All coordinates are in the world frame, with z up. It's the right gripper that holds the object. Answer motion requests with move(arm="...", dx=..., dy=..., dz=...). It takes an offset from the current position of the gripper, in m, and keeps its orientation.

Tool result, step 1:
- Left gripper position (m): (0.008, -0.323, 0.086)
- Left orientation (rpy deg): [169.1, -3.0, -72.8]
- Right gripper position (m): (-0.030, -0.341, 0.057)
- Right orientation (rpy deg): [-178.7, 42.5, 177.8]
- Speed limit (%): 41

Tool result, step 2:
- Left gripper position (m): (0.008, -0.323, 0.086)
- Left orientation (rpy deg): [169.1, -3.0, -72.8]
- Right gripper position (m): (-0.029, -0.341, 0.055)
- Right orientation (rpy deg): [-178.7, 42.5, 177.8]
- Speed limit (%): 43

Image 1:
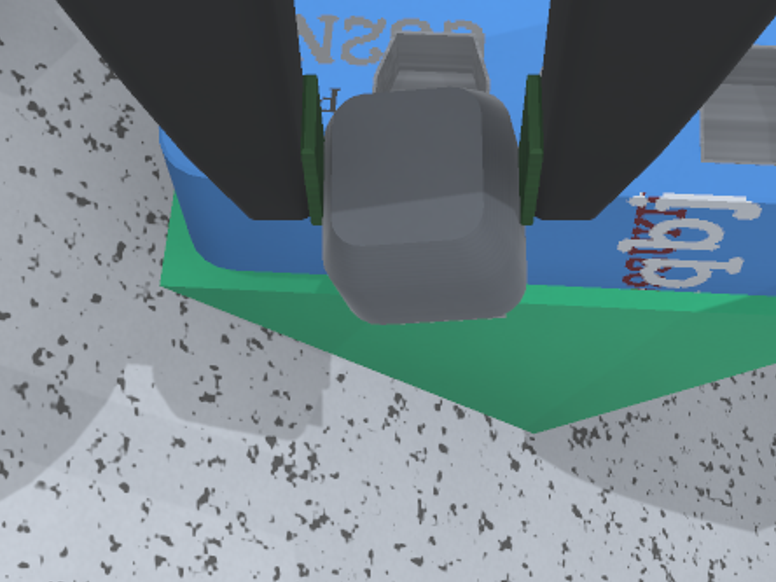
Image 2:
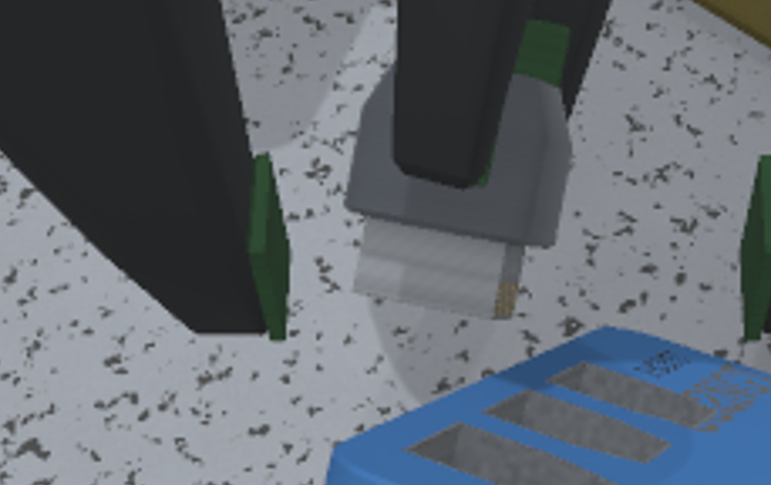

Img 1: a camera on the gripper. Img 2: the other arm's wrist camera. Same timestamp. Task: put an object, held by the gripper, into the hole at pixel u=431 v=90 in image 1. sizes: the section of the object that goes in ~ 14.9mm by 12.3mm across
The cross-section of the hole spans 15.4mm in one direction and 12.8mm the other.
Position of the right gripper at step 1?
(-0.030, -0.341, 0.057)
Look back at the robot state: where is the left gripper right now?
(0.008, -0.323, 0.086)
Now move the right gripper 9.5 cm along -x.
move(arm="right", dx=-0.095, dy=0.000, dz=0.000)
